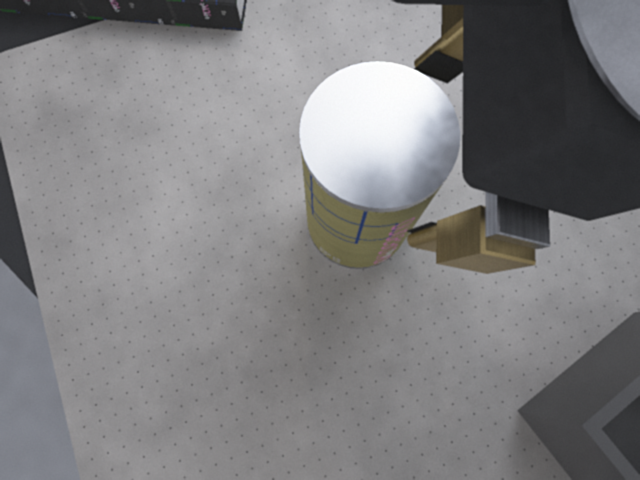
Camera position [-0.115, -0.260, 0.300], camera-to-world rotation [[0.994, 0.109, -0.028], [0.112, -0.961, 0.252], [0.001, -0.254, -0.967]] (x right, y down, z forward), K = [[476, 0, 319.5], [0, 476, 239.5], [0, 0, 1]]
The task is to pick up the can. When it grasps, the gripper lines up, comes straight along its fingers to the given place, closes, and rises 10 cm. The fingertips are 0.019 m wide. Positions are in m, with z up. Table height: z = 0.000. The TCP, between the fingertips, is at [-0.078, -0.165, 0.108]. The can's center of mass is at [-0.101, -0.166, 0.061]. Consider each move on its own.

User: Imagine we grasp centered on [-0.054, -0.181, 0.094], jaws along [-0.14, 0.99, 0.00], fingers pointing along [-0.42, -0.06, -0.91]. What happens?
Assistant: The fingers miss it, and close on air.

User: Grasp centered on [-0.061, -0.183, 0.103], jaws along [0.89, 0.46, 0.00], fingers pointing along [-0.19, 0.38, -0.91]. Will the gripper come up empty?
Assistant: Yes

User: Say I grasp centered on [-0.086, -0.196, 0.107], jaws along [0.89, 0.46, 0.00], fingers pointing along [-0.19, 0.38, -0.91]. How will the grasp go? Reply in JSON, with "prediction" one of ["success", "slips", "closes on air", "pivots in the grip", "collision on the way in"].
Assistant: {"prediction": "slips"}

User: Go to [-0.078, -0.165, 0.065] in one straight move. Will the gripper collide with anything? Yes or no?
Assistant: Yes

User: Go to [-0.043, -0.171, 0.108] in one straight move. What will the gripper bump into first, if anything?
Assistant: Nothing

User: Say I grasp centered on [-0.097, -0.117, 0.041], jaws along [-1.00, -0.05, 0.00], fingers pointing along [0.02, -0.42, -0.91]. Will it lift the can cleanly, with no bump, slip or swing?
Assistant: No

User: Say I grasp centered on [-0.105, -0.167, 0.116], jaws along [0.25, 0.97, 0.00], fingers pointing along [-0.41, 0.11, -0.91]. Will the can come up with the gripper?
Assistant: Yes.

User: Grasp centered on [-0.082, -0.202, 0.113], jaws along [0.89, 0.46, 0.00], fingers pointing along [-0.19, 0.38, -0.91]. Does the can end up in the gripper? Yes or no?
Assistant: No

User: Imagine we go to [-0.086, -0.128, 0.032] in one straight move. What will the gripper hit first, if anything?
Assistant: The can

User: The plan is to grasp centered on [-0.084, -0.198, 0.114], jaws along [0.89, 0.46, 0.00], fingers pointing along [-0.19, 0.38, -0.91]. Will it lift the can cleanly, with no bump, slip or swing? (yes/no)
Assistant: no
